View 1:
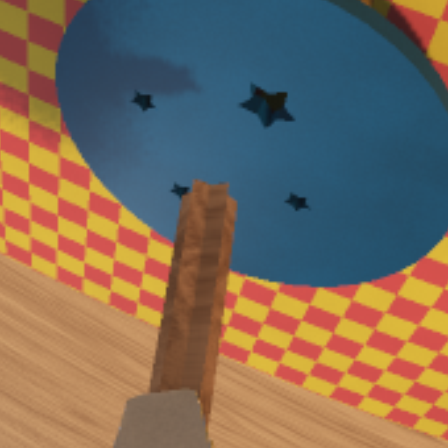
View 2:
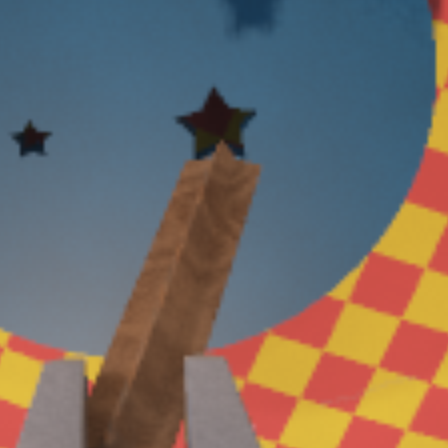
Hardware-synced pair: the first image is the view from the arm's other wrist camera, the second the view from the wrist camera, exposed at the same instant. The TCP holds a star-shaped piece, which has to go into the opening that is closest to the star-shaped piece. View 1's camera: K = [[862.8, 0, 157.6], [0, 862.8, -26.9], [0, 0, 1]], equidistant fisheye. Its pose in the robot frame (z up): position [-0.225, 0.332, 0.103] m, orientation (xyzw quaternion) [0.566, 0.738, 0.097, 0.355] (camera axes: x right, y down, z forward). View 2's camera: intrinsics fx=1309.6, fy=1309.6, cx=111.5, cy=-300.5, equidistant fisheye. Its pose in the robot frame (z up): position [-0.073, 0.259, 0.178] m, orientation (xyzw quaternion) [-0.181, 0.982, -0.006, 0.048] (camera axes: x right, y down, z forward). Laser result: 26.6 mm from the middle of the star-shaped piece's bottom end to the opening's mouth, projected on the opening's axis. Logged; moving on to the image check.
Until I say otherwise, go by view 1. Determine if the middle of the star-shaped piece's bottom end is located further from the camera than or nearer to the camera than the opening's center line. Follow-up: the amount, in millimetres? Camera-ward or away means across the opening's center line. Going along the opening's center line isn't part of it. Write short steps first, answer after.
View 1: tip at (210,191), opening at (267,106)
View 2: tip at (224,171), opening at (217,127)
Let g be the gap along the axis, d the offset away from view 1's camera, and s the offset to the right in view 1
s ≈ -2.3 mm
In view 1 it looks 19.2 mm out along the axis: 0.73 g + 0.68 d + 0.01 s = 19.2
In view 2 it looks 1.4 mm across the axis (right is positive): -0.9 d - 0.44 s = 1.4
Solving: g = 26.7 mm, d = -0.4 mm
=> nearer, 0.4 mm
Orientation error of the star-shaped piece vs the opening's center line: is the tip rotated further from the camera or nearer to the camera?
nearer
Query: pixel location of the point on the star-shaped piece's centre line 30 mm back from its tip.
(189,335)
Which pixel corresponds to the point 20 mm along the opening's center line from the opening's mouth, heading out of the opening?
(233,173)
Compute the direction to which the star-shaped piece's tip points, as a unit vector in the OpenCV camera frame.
[0.15, -0.67, 0.73]
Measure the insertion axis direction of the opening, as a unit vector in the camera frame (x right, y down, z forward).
[0.41, -0.55, 0.73]
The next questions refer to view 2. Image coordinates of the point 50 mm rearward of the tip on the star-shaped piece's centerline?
(138,414)
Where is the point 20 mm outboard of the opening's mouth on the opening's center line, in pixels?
(214,168)
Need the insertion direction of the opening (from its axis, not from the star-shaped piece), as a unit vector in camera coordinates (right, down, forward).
[0.09, 0.03, 1.00]
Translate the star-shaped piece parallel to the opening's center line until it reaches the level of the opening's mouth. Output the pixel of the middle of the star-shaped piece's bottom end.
(226,116)
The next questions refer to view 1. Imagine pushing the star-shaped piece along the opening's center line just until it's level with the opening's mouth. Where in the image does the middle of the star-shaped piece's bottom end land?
(258,100)
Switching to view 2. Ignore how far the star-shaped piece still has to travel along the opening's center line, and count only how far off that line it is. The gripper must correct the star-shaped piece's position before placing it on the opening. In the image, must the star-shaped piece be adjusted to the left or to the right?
To the left
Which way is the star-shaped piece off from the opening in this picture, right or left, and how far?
Right, 1.4 mm
